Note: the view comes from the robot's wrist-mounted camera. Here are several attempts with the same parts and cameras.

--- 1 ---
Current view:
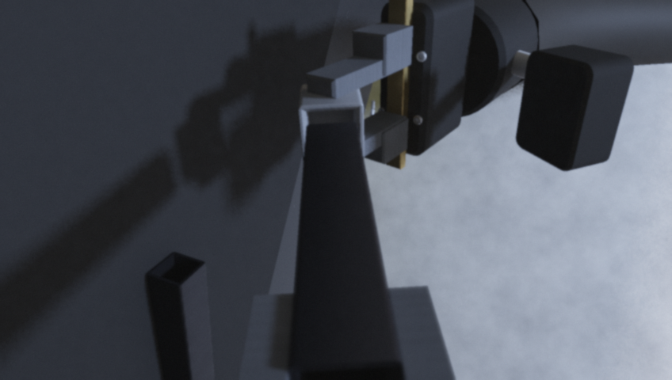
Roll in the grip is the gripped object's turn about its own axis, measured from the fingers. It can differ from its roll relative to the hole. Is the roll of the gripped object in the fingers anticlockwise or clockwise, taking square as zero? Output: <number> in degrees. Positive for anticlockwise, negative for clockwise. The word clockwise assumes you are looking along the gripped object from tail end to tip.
0
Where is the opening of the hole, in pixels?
x=332, y=134
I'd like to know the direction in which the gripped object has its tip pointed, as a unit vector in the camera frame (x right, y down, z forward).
[-0.03, -0.52, 0.85]

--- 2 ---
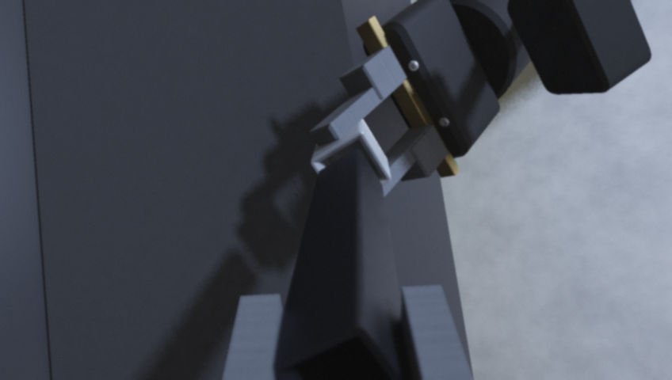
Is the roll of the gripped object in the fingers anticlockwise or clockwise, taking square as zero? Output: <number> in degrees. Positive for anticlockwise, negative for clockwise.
+29
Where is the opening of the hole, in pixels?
x=350, y=171
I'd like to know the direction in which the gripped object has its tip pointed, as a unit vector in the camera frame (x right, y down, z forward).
[0.05, -0.37, 0.93]

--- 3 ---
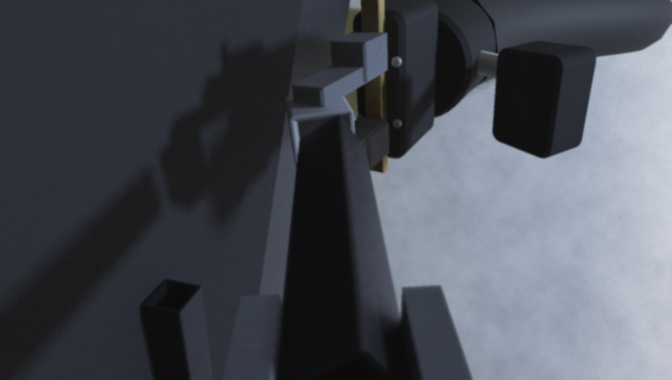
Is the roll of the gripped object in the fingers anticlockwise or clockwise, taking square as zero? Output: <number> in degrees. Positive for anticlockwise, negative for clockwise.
+31
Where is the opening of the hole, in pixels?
x=324, y=142
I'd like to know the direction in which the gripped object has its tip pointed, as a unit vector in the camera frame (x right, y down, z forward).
[-0.03, -0.52, 0.85]

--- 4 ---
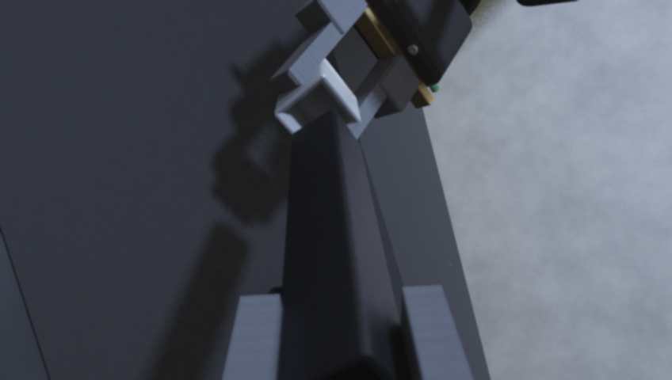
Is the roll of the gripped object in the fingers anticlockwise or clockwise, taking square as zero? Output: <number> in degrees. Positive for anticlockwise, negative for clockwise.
+30
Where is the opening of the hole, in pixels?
x=317, y=118
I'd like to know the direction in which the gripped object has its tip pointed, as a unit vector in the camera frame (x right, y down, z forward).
[-0.06, -0.55, 0.83]
